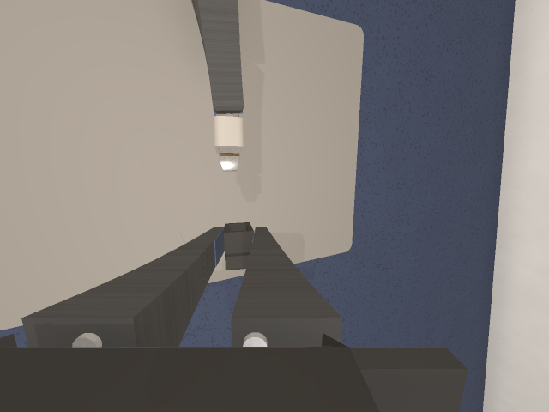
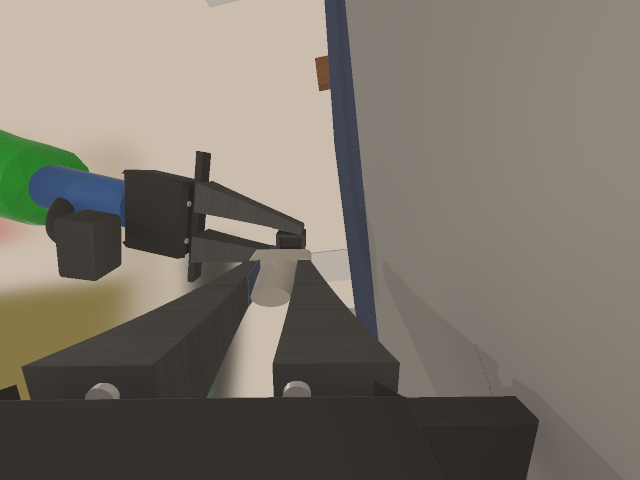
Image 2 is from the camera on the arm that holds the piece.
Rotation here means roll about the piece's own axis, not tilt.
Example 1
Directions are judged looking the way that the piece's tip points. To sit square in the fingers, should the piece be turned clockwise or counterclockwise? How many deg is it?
0°
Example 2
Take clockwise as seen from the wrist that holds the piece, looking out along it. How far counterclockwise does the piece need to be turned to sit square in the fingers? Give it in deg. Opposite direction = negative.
0
